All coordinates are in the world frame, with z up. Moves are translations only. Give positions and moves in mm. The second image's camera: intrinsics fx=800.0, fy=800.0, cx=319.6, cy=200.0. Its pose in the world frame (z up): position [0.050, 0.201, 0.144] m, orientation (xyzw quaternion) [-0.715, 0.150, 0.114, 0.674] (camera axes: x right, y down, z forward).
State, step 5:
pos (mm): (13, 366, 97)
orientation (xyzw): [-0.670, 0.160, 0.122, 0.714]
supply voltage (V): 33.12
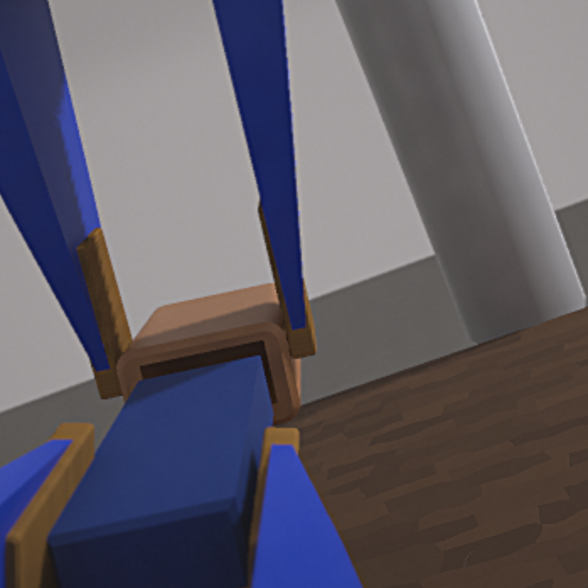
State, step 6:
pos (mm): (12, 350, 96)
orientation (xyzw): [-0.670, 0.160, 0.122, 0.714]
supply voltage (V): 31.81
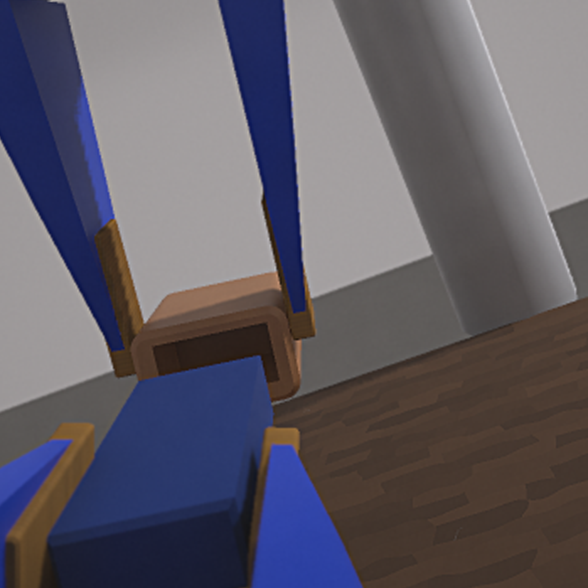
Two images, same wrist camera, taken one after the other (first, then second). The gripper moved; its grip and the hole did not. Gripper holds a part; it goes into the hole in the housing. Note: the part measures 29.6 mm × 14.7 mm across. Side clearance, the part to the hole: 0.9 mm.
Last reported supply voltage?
31.81 V

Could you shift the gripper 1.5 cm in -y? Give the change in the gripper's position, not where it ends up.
(0, -15, 0)

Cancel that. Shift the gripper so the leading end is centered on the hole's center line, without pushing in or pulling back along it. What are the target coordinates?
(12, 350, 96)

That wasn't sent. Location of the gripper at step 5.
(13, 366, 97)
